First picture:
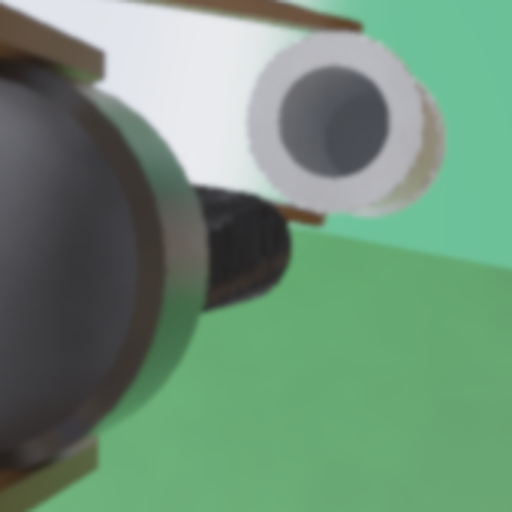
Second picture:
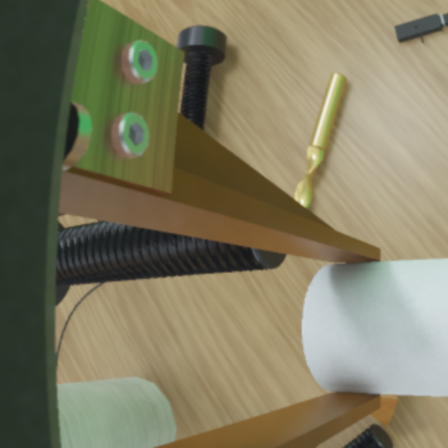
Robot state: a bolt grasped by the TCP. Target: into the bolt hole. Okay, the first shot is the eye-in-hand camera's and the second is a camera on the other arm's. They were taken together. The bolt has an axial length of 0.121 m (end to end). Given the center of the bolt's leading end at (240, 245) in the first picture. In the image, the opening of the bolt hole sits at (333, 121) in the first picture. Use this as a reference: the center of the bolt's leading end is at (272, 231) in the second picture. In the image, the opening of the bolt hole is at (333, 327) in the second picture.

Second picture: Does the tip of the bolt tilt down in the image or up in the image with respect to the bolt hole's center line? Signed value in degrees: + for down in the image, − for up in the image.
-1
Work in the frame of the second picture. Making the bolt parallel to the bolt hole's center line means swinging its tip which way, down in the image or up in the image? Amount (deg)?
down, 1°
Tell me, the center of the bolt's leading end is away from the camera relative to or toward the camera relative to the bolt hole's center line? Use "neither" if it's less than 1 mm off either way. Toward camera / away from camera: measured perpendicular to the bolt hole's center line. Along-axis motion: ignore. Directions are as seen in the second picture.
toward
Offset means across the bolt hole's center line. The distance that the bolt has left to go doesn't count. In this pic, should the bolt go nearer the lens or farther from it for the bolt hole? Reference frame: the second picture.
Farther
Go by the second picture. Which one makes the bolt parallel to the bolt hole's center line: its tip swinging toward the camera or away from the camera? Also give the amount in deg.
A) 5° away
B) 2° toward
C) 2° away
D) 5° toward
B
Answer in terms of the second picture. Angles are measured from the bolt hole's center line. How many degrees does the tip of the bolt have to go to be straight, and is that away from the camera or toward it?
2°, toward the camera
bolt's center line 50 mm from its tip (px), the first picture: (165, 250)
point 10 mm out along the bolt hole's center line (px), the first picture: (327, 118)
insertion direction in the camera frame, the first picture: [0.25, -0.01, 0.97]
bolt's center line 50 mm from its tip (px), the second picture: (135, 247)
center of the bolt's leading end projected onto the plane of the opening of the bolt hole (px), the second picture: (313, 228)
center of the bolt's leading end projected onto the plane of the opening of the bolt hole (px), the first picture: (251, 243)
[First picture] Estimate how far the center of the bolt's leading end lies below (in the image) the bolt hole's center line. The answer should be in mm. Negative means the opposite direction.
22.3
